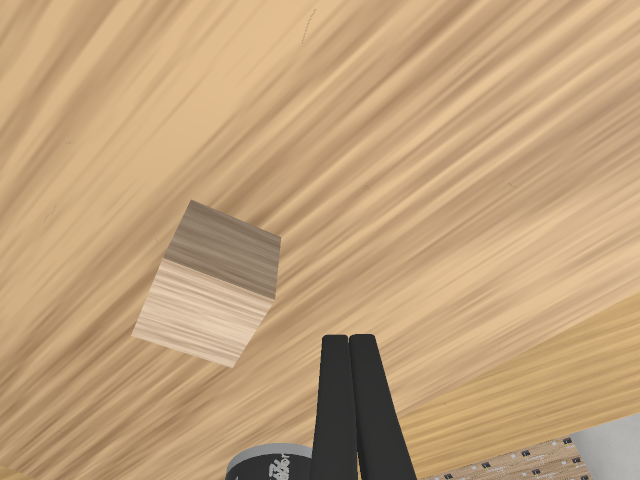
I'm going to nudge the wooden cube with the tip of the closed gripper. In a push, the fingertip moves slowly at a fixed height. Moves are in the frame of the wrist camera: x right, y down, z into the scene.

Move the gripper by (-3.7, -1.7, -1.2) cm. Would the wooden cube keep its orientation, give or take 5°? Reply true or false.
false
